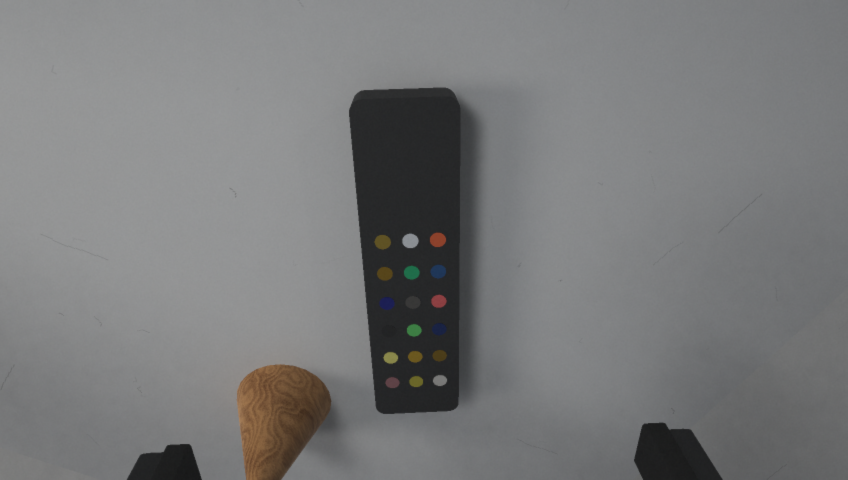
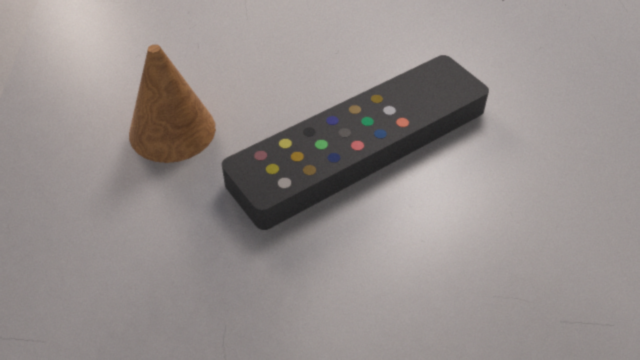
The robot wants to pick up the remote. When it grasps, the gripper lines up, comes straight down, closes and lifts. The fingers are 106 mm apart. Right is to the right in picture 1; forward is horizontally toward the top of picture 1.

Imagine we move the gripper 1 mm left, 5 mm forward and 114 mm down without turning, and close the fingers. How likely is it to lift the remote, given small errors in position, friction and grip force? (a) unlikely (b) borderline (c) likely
b

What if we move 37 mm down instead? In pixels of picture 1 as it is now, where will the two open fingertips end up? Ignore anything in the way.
(240, 358) and (588, 344)

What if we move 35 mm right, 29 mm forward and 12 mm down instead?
(341, 331) and (783, 313)

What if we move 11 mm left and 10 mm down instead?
(167, 430) and (579, 412)
